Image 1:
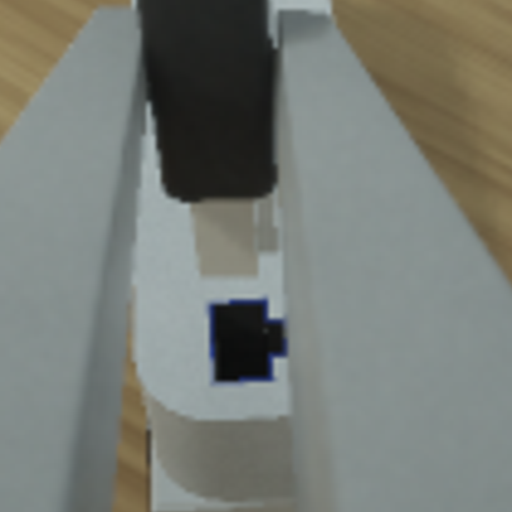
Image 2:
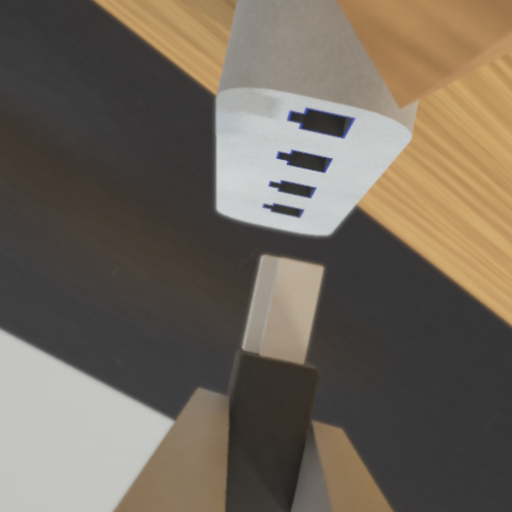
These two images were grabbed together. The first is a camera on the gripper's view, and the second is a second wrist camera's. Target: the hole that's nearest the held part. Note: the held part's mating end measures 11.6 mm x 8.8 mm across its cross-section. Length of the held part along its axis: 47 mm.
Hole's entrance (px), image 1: (240, 340)

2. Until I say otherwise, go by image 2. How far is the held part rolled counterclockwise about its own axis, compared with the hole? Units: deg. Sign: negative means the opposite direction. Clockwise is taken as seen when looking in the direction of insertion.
-3.3

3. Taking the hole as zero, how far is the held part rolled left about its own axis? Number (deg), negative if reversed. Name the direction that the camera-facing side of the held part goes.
-3.3
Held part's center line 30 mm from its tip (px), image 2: (257, 453)
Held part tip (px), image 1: (229, 240)
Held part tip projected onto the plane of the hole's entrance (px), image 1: (240, 340)

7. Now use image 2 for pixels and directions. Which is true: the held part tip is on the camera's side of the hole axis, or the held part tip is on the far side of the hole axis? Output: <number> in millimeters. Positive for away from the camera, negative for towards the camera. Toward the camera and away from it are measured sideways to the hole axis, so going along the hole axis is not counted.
0
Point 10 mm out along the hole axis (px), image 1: (235, 298)
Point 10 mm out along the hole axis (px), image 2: (313, 185)
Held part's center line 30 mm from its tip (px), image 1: (210, 47)
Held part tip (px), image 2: (297, 262)

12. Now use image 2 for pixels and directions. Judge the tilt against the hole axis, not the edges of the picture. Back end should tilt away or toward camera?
toward

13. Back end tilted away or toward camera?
away
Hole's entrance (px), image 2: (325, 123)
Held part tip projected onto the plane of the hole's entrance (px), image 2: (325, 123)

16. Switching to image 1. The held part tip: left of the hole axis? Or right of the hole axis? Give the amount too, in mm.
0 mm
